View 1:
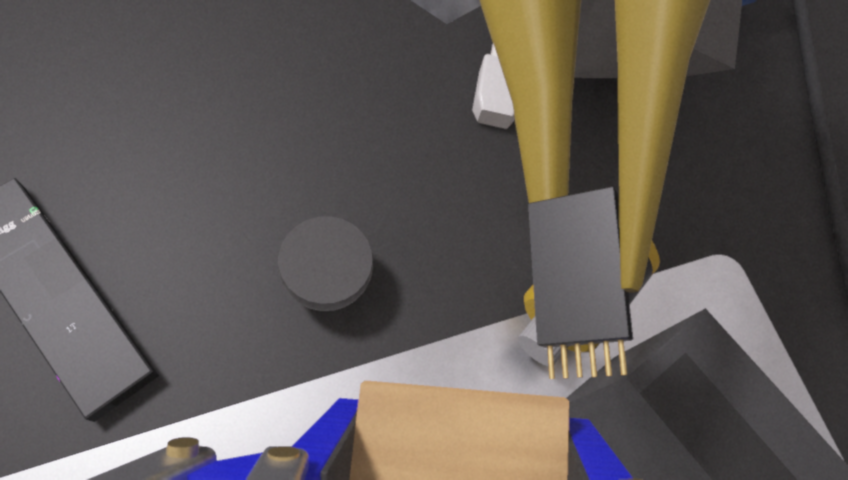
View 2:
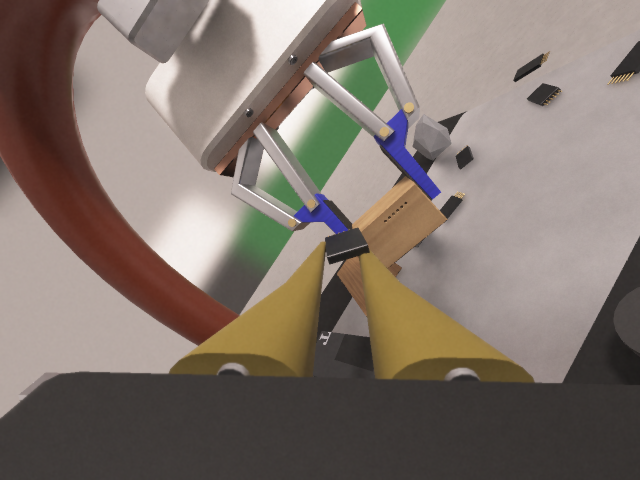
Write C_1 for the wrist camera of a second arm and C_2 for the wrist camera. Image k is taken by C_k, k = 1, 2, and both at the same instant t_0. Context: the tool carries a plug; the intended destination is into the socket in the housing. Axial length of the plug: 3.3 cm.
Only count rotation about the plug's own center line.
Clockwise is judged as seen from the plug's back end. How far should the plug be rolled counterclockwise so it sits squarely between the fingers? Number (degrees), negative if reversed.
-16.2
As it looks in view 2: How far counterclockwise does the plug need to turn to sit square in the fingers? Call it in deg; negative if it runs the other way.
-16.2
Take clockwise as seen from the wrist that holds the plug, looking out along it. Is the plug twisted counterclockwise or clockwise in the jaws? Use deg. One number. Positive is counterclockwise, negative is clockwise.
16.2
